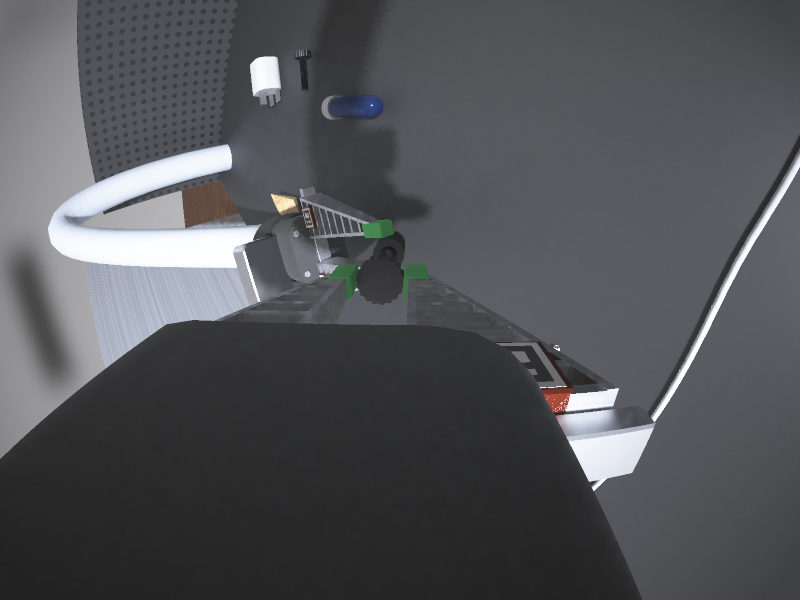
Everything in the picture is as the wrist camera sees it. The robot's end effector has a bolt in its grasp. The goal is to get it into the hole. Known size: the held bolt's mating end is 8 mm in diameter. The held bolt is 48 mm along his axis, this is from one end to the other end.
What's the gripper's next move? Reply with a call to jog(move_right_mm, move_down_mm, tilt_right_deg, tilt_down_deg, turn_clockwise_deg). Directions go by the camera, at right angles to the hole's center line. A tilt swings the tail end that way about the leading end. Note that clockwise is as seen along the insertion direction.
jog(0.0, 0.0, 0, 0, 0)
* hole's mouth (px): (388,254)
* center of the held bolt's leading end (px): (387,256)
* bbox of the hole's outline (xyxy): [380, 246, 396, 262]
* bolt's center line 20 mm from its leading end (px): (385,265)
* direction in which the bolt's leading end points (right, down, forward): [0.03, -0.33, 0.94]
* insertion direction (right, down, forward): [0.03, -0.33, 0.94]
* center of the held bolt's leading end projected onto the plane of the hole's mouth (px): (388,254)
